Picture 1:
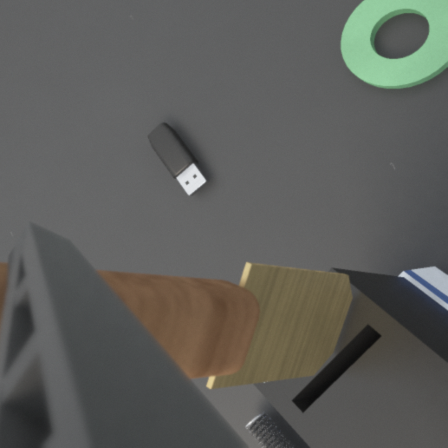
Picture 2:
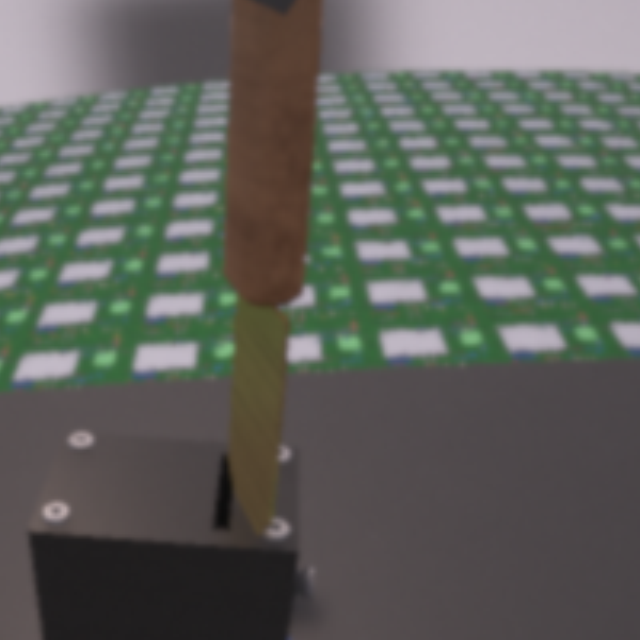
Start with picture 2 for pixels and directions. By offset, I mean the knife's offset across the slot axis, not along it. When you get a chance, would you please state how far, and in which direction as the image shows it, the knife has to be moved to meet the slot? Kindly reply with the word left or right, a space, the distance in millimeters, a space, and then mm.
left 5.5 mm

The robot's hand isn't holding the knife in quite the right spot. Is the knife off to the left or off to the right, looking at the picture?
It's off to the right.

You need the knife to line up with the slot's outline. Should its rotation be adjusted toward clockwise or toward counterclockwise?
It should be adjusted toward clockwise.

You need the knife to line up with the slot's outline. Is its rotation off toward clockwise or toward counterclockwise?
It's off toward counterclockwise.

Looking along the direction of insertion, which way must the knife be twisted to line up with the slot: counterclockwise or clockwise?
clockwise

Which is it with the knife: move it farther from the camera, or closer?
Move it farther from the camera, 10.8 mm.
